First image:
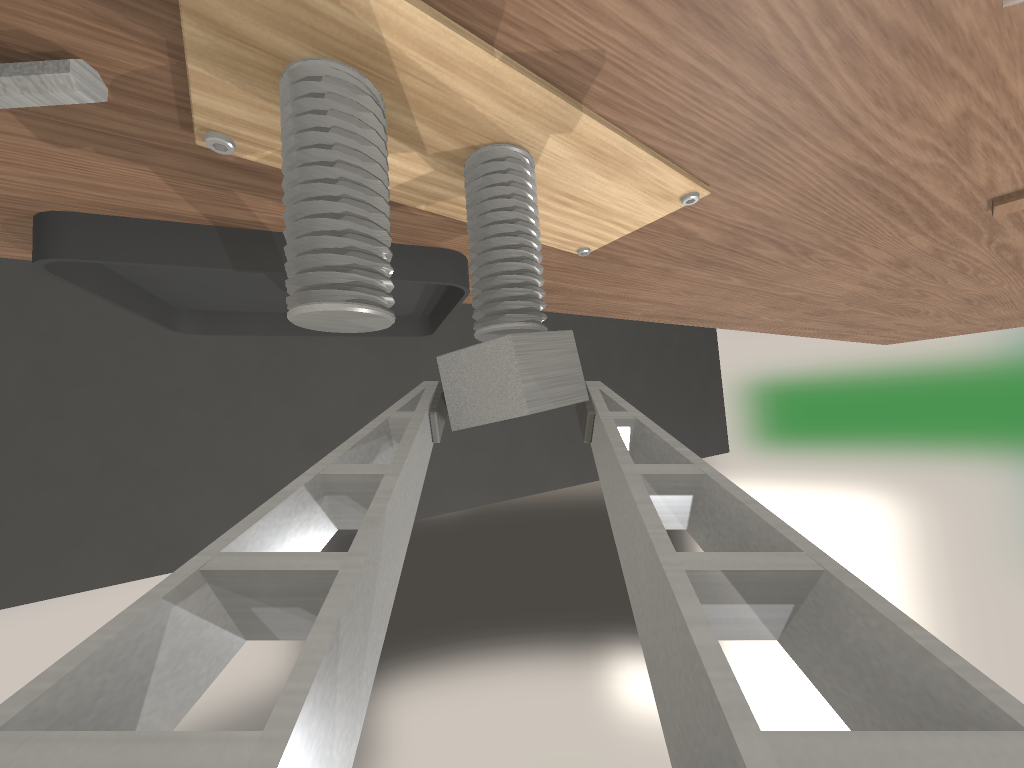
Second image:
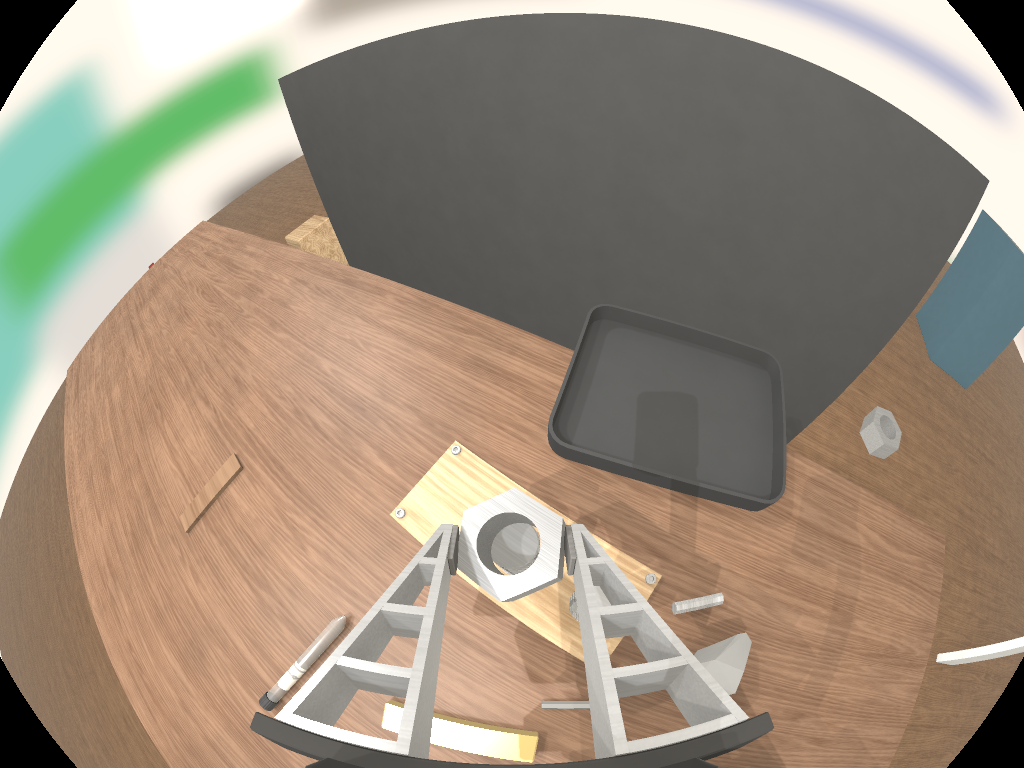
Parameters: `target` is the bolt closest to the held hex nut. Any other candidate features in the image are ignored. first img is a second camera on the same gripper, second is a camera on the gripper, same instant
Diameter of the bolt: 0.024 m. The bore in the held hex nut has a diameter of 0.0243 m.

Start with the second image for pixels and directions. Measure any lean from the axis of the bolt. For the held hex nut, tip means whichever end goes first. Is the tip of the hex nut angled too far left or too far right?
Too far right
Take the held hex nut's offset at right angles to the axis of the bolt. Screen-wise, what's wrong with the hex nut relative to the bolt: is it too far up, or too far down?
It's too far down on the screen.
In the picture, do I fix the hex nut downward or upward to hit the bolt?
Fix it upward in the picture.
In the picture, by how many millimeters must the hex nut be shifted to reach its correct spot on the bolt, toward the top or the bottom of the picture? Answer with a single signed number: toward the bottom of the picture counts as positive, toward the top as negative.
-4.1 mm
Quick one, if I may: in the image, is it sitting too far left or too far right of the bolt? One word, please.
right
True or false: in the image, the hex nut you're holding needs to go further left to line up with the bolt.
True
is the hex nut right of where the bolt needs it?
yes
